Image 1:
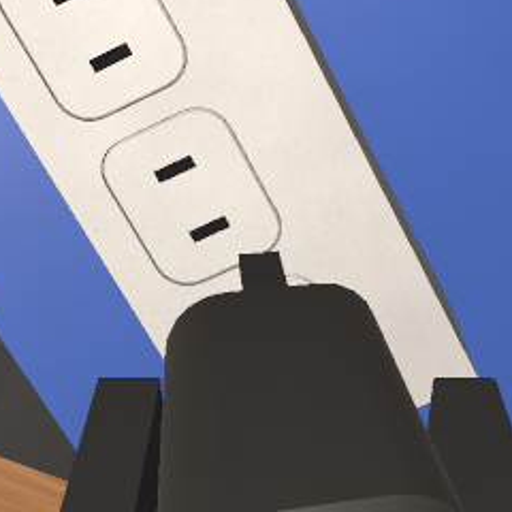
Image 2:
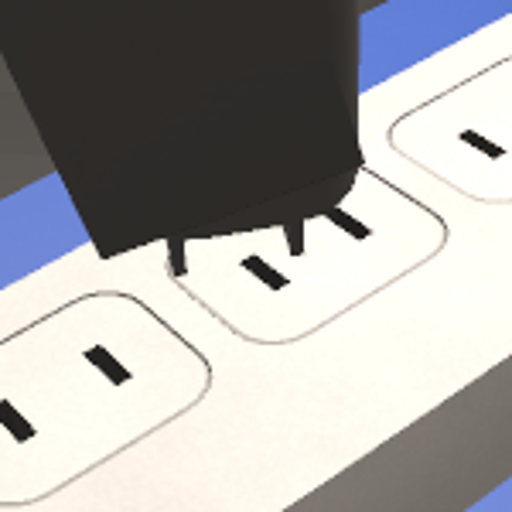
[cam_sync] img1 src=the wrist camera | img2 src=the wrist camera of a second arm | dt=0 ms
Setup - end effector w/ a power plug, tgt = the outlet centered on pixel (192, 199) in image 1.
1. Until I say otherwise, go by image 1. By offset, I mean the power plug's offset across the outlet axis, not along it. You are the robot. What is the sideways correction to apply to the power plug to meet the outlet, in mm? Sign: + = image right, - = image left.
-13.3 mm
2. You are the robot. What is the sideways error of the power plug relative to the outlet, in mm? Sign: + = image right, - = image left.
+13.3 mm
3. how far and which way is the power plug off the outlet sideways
13.3 mm right
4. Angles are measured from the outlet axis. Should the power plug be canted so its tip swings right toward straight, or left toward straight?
Right
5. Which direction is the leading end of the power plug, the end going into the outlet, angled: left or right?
left
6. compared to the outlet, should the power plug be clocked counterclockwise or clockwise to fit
counterclockwise
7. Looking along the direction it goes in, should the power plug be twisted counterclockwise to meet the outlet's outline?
Yes.
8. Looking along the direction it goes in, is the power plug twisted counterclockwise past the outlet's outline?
No.
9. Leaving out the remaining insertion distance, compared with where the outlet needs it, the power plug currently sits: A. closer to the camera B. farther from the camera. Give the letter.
B
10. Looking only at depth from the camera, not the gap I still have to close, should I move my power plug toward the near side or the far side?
Toward the near side.
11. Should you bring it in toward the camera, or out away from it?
In toward the camera
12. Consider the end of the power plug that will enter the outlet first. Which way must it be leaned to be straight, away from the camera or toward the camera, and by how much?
Toward the camera, 4°
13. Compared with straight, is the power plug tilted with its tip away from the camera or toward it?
It's tilted with its tip away from the camera.
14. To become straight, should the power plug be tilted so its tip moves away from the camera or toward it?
It should be tilted so its tip moves toward the camera.
